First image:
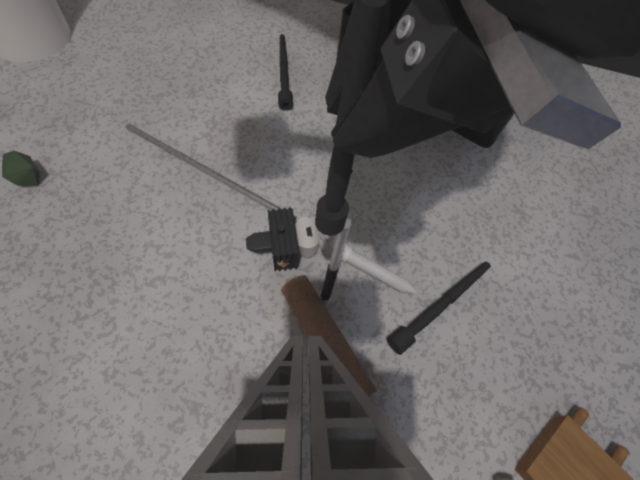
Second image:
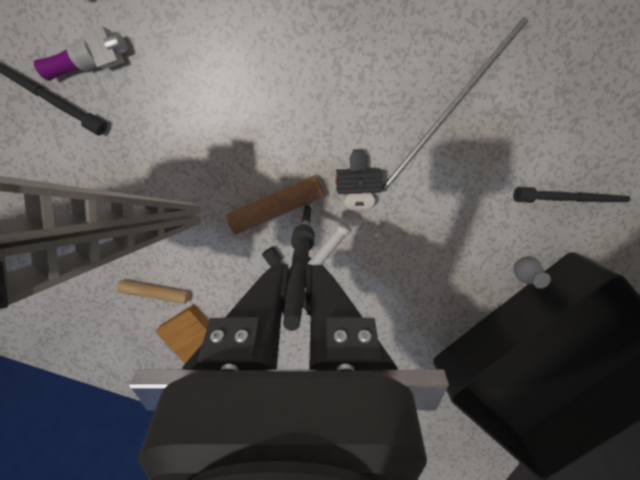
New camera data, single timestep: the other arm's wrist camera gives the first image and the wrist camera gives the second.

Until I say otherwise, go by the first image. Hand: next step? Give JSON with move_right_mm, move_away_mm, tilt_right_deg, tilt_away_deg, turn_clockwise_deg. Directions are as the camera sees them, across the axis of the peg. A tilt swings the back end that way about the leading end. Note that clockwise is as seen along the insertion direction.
{"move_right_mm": 6.8, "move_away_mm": 1.8, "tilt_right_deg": 0, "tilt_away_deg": 0, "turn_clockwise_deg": 0}
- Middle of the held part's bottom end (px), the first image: [329, 222]
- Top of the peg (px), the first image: [345, 223]
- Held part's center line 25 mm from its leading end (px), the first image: [336, 190]
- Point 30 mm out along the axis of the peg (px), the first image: [355, 183]
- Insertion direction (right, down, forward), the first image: [-0.08, 0.47, 0.88]
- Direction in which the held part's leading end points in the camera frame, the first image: [-0.08, 0.47, 0.88]
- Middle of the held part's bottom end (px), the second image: [303, 234]
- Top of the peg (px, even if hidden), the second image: [302, 245]
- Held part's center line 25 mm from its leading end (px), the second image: [301, 248]
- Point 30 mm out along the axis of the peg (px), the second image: [300, 264]
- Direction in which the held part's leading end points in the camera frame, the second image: [0.00, -0.30, 0.95]
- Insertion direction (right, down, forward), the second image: [0.00, -0.30, 0.95]
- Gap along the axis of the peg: 0.2 mm
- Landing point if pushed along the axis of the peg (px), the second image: [303, 234]
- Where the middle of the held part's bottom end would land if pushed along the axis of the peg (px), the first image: [329, 223]
